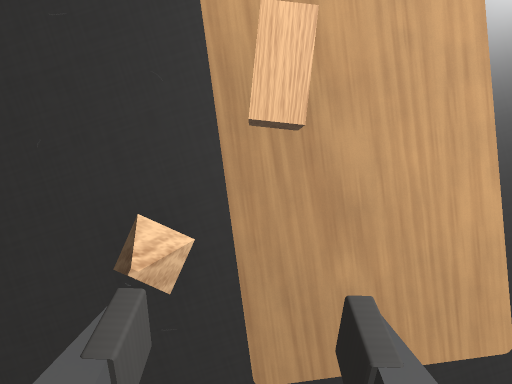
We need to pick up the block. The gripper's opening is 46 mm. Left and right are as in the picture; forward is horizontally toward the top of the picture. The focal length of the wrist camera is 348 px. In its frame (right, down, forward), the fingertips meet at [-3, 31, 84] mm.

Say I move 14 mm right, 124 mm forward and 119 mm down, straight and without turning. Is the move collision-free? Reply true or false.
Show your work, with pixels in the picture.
Path of the gripper's tip: [244, 321] to [272, 12]
Height above the table: 174 mm to 55 mm
Nothing is in the way.
Answer: true
